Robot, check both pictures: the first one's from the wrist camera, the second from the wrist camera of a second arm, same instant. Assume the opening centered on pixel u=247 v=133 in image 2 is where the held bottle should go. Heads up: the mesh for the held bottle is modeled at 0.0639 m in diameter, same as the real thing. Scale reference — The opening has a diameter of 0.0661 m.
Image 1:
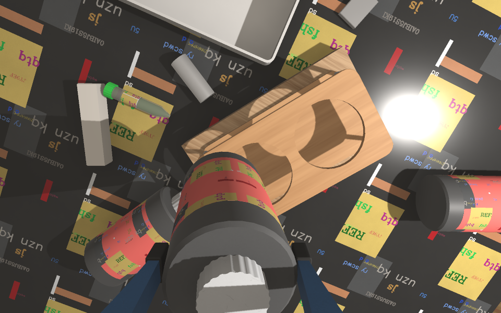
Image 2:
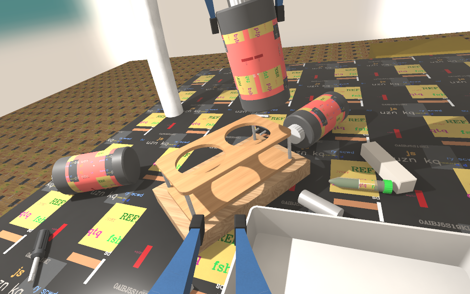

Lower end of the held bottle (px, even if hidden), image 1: (222, 188)
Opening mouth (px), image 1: (258, 176)
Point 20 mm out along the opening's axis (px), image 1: (258, 182)
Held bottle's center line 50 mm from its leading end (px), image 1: (225, 216)
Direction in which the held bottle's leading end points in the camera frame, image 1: [-0.12, -0.29, 0.95]
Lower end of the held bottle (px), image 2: (266, 102)
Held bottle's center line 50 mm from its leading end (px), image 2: (257, 64)
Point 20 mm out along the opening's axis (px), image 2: (245, 121)
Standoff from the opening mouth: 43.6 mm
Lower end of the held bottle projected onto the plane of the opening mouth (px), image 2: (268, 130)
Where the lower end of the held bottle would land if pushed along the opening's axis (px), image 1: (226, 173)
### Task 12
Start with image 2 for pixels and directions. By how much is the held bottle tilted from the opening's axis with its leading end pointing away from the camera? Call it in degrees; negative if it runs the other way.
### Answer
-3
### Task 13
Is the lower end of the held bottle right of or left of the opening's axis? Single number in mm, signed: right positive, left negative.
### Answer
30.5
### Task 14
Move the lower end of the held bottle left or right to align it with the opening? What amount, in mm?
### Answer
Left, 30.5 mm
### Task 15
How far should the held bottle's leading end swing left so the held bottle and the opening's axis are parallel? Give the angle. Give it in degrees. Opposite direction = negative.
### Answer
7
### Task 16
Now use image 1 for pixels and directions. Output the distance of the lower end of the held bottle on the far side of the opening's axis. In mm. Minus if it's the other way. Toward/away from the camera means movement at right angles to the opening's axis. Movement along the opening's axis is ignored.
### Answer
-0.4
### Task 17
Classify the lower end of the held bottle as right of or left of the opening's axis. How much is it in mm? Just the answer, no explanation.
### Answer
Left, 30.5 mm
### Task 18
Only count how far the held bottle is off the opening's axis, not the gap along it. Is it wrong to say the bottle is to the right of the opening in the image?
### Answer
Yes
